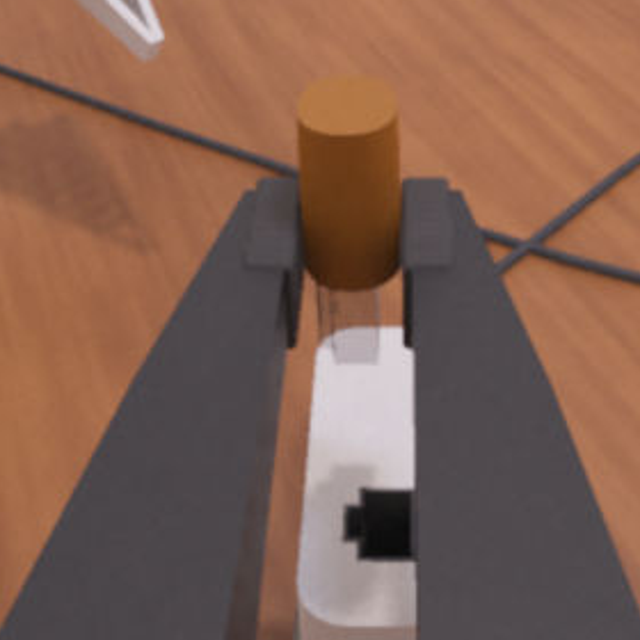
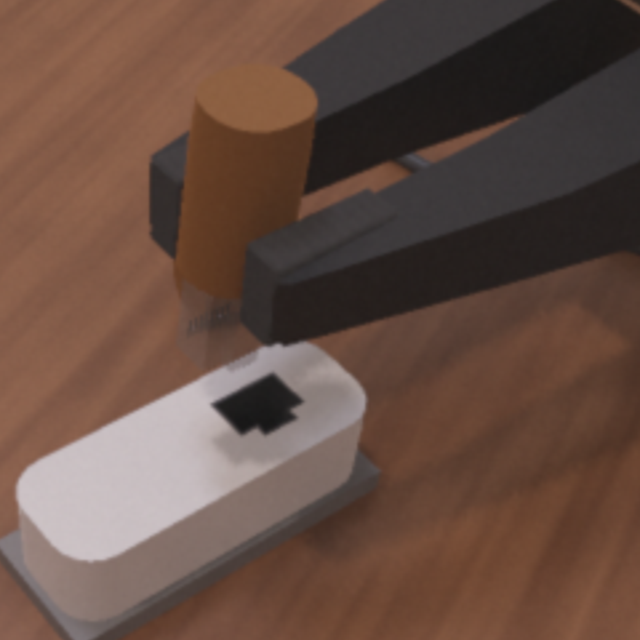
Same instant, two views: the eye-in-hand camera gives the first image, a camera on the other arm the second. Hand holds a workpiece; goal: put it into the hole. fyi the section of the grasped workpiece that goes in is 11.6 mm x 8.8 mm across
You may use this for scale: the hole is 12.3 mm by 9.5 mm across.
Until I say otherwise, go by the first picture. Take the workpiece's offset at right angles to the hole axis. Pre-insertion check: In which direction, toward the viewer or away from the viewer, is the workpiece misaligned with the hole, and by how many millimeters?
Away from the viewer, 13.0 mm

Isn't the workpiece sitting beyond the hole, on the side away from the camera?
Yes

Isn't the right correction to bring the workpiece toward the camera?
Yes

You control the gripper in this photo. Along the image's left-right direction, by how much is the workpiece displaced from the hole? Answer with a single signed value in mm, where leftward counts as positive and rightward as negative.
+3.9 mm

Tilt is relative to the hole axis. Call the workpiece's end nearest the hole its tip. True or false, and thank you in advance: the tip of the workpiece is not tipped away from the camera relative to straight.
False

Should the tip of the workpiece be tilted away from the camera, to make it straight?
No
